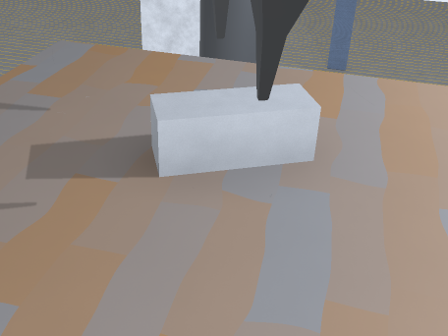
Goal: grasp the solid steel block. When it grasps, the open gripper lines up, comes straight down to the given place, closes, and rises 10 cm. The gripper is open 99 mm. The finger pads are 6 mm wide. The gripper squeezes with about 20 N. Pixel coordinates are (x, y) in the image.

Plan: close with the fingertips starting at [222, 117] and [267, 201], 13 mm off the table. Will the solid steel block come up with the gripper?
Yes.
